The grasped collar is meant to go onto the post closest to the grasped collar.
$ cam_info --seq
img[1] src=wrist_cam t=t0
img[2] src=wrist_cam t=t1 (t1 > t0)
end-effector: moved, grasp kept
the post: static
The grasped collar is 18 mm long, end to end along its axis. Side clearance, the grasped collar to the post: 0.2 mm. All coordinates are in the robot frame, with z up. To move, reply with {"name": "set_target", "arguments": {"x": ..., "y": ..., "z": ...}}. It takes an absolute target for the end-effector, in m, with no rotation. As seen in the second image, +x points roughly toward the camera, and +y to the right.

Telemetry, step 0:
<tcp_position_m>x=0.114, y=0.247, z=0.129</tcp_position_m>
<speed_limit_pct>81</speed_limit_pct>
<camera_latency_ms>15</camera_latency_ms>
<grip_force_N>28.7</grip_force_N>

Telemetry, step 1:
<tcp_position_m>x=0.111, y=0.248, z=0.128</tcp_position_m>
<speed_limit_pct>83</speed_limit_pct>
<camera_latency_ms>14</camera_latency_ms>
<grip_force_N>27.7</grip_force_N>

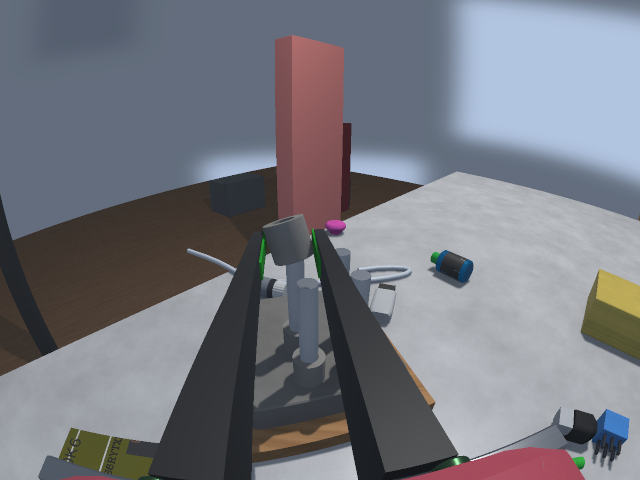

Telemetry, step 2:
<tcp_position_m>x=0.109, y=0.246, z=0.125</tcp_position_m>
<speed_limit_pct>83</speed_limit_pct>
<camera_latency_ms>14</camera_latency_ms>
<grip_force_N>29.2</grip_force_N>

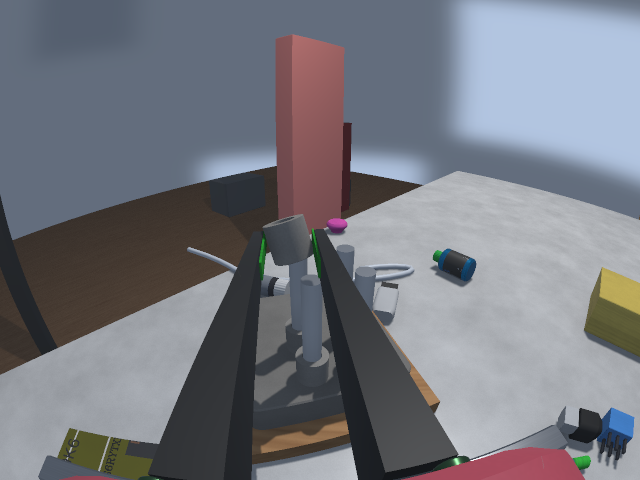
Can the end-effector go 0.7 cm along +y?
{"name": "set_target", "arguments": {"x": 0.109, "y": 0.253, "z": 0.125}}
